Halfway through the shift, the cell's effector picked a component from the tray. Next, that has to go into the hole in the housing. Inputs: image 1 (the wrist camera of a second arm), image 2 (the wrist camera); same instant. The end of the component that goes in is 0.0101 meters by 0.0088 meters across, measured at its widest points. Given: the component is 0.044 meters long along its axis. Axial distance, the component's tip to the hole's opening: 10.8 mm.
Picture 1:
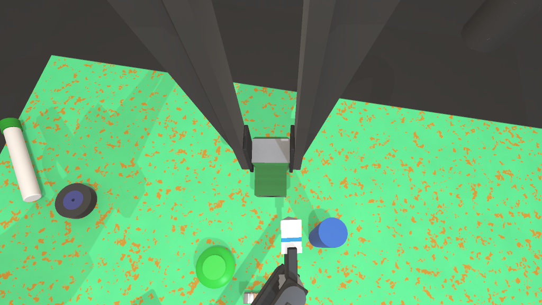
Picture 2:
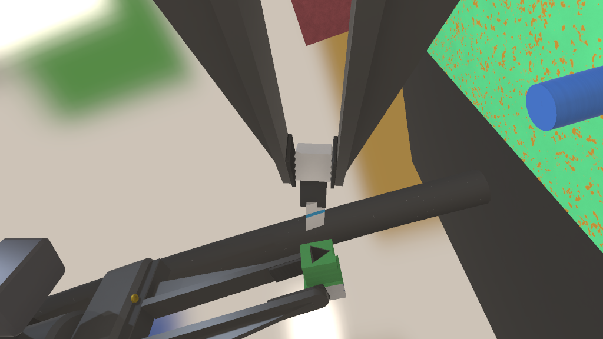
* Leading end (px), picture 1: [290, 218]
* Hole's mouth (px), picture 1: [271, 196]
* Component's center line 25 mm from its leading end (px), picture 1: [290, 269]
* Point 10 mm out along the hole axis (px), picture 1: [270, 216]
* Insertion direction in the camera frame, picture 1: [0.01, -0.98, 0.21]
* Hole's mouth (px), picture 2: [317, 253]
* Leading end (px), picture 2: [312, 224]
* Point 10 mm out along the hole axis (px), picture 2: [314, 239]
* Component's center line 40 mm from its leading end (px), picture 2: [313, 156]
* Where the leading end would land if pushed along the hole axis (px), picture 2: [316, 239]
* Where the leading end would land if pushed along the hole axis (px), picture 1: [290, 196]
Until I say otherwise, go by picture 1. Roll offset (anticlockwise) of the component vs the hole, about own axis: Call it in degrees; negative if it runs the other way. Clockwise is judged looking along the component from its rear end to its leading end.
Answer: -9
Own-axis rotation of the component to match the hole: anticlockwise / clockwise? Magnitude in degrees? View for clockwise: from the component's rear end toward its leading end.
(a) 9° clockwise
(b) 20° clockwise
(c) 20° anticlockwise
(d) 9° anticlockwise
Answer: d
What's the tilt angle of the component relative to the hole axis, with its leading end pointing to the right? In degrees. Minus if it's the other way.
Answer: -1
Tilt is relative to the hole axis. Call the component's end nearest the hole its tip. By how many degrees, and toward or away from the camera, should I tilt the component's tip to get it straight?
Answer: 11 degrees, away from the camera.
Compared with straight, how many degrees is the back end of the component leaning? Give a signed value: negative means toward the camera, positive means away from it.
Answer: +11°
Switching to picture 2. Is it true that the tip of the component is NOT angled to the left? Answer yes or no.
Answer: no
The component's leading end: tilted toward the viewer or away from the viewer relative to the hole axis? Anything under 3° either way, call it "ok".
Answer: ok
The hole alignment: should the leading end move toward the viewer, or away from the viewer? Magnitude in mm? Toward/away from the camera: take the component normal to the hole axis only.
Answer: Toward, 9.4 mm
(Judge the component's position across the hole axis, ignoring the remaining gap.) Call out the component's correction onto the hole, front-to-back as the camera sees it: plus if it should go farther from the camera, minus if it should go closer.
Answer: -9.4 mm
